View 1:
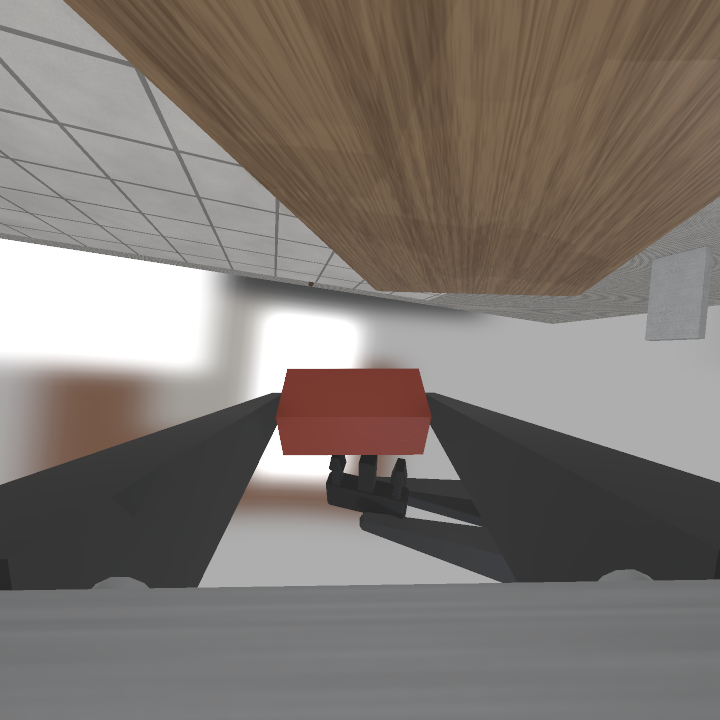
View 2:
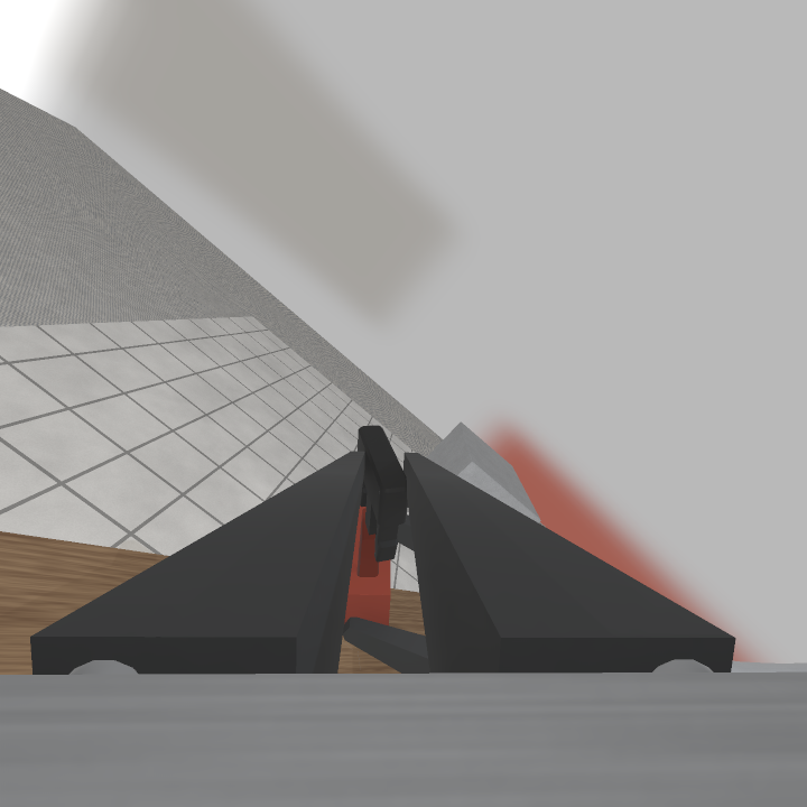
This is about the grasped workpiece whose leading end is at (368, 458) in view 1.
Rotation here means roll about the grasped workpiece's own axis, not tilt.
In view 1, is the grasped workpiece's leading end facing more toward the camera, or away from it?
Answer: Toward

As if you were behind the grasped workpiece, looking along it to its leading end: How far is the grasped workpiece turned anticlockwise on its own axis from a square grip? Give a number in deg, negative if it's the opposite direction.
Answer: 15

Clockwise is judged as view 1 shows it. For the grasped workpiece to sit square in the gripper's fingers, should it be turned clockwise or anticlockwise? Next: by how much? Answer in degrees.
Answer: Anticlockwise, 15°
